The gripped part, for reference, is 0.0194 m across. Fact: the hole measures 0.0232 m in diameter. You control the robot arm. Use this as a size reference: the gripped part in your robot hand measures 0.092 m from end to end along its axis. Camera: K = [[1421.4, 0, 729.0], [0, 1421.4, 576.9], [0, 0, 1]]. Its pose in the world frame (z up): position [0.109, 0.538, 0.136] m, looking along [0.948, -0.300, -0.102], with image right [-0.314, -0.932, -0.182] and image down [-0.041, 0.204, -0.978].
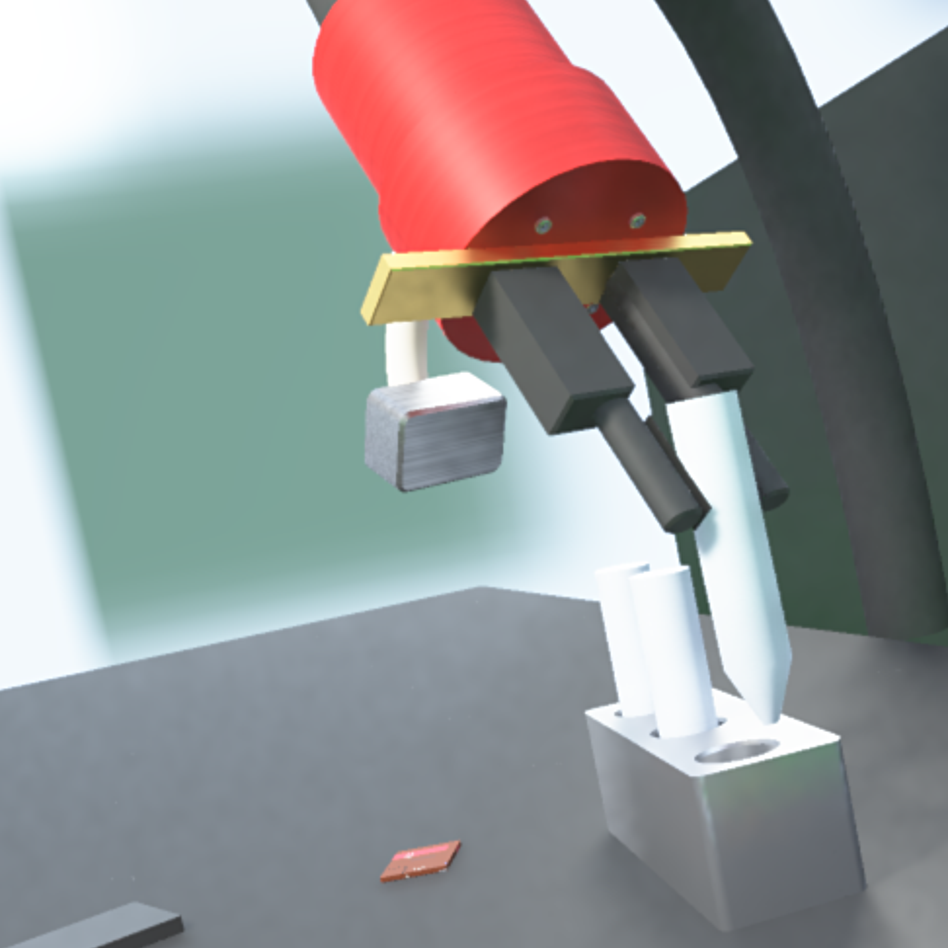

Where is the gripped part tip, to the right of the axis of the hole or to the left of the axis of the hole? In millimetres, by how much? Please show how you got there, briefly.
Tip at (771,722), hole at (737,750)
Gap along the axis ≈ 8.9 mm
Pushed straight in, it lands at (776,753)
Its miss has a component of 37.9 px to the right
Scale that way ≈ 3.51 px/mm
Offset = 37.9 / 3.51 = 10.8 mm
Final answer: right, 10.8 mm
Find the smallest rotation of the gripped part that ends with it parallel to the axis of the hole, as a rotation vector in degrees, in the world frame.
[2, 1, 0]
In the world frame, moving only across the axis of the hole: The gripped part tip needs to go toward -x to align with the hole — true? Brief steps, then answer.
Move to the right ≈ -10.8 mm, along [-0.30, -0.95, 0.00]
Move away from the viewer ≈ 12.2 mm, along [0.95, -0.30, 0.00]
x: -10.8 × -0.3 + 12.2 × 0.95 = 14.8 mm
Final answer: no
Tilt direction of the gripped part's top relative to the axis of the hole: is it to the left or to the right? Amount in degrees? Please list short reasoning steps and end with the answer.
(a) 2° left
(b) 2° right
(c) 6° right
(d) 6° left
Tip at (771,722)
50 mm back along its center line: (733,549)
If it were straight, that would be at (738,547)
The difference has a component of 5.2 px to the left
At about 3.62 px/mm, that's 5.2 / 3.62 = 1.4 mm
Its top leans asin(1.4 / 50) = 2° that way, so its tip points to the right
Final answer: a
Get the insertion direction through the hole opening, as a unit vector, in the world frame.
[0.00, 0.00, -1.00]
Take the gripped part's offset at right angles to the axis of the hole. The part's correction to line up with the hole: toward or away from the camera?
Away
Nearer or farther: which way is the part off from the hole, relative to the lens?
Nearer
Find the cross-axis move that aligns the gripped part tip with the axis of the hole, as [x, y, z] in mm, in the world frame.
[14.9, 6.7, 0.0]
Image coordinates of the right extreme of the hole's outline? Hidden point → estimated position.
(776,743)
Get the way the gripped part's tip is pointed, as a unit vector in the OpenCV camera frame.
[0.21, 0.97, 0.13]
